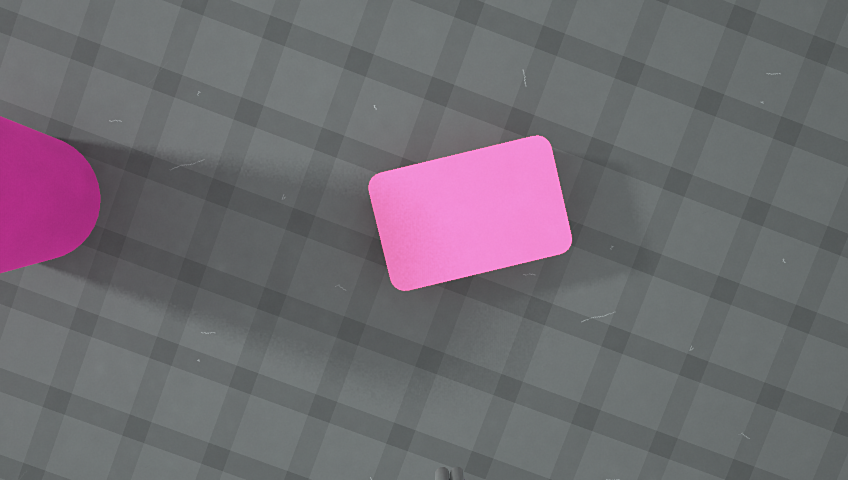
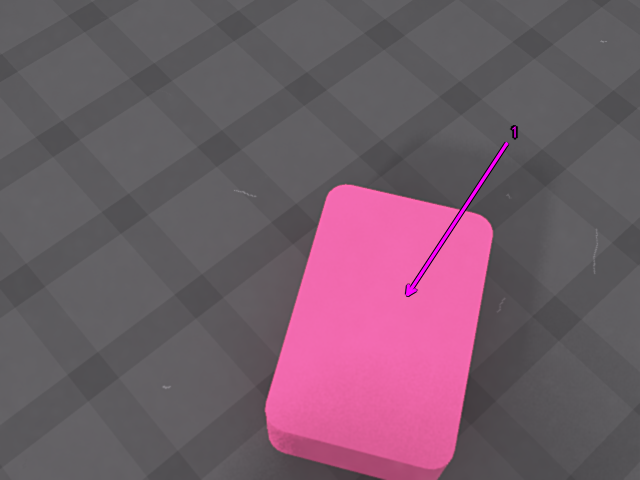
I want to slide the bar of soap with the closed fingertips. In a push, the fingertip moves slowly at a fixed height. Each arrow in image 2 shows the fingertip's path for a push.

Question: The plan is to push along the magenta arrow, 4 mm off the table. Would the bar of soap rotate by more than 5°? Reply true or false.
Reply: false
